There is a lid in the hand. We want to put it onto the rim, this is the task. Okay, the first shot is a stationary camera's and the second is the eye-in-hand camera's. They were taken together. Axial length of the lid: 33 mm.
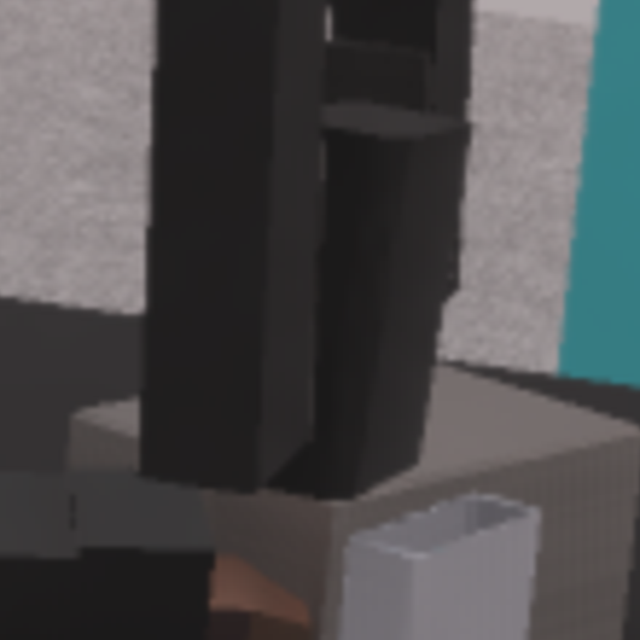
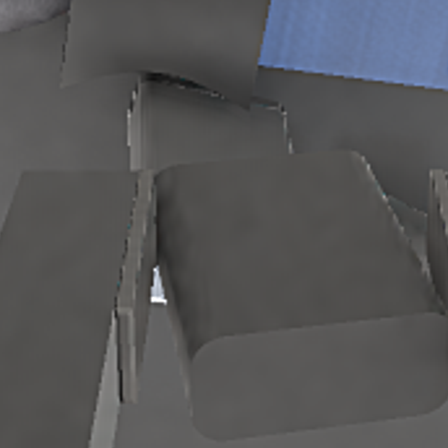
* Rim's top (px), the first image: (447, 524)
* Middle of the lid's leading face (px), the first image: (323, 470)
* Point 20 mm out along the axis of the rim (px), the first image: (469, 312)
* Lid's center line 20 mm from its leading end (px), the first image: (357, 259)
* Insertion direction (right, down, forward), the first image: [-0.13, 0.98, 0.16]
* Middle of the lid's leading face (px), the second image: (259, 201)
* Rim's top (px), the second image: (229, 288)
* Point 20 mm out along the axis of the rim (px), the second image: (242, 388)
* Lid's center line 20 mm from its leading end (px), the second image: (296, 299)
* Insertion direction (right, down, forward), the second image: [-0.09, -0.42, 0.90]
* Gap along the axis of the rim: 1.9 mm
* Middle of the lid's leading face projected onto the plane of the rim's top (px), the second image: (258, 193)
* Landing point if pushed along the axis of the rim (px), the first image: (321, 490)
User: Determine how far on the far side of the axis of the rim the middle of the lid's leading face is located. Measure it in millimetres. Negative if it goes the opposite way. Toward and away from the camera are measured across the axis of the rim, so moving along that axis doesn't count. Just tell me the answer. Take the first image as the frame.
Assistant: 7.0
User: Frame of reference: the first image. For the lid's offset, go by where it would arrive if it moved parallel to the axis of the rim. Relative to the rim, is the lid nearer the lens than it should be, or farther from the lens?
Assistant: Farther
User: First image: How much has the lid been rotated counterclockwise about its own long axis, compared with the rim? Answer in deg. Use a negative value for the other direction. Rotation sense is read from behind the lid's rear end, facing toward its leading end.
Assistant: 17
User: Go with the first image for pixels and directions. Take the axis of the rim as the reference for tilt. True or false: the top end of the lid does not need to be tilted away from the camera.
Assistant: True
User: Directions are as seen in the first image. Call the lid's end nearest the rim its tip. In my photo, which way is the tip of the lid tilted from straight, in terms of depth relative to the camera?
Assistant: Toward the camera
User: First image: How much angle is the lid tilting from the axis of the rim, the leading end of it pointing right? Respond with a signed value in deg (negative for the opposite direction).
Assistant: -3
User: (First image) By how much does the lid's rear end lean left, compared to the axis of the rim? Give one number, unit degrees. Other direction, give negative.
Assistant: -3
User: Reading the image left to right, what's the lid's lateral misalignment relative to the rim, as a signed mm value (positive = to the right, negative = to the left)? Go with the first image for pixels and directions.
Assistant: -11.7 mm
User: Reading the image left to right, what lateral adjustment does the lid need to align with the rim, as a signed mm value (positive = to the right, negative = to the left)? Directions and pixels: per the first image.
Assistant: +11.7 mm
